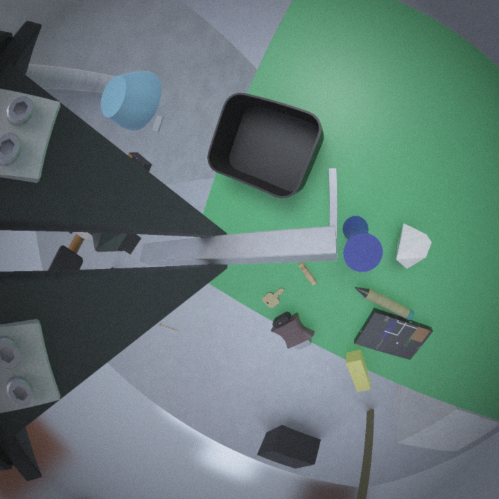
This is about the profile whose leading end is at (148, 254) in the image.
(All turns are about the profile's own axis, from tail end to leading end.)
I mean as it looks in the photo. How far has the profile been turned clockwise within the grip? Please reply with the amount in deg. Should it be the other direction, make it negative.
17

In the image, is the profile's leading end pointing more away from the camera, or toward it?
Away
